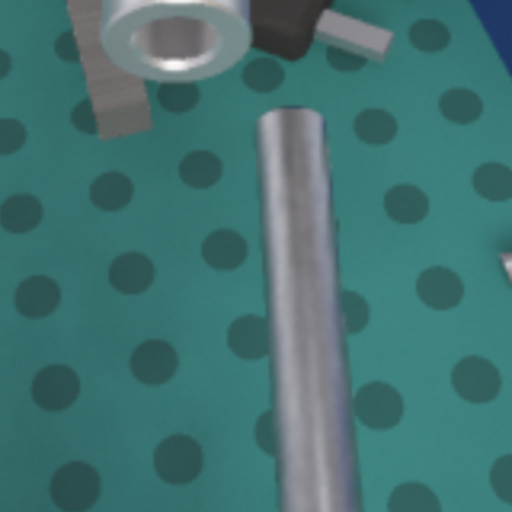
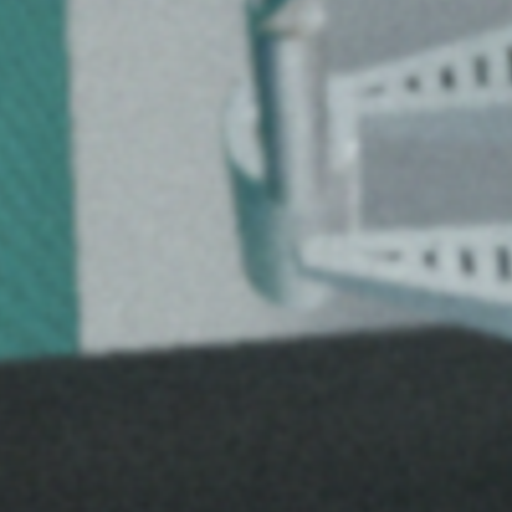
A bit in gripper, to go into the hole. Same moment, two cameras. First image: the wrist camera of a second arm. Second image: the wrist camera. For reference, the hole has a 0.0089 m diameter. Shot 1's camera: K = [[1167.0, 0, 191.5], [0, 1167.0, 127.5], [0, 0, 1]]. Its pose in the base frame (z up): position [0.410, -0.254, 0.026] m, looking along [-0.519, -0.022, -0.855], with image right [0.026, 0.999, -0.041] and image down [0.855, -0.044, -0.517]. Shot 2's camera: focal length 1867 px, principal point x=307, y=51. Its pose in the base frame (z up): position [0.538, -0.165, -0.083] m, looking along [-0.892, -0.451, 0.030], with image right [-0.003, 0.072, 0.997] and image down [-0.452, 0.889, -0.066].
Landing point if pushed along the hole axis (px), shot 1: x=282, y=37
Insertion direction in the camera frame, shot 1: [-0.03, -0.86, 0.50]
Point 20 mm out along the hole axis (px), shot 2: x=284, y=48
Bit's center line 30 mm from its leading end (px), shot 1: x=311, y=399
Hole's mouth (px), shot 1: x=176, y=43
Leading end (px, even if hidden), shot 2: x=296, y=180
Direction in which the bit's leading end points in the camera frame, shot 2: [0.02, 0.45, 0.89]
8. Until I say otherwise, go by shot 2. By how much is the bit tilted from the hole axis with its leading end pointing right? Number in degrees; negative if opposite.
0
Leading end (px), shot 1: x=289, y=120
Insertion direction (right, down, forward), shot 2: [0.02, 0.45, 0.89]
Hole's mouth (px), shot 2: x=289, y=124
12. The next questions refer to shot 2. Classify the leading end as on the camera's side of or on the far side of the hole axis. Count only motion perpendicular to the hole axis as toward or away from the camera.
Camera's side
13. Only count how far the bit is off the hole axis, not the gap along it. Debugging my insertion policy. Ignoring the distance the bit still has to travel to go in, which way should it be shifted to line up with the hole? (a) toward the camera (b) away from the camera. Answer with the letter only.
b
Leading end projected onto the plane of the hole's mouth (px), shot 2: x=298, y=215
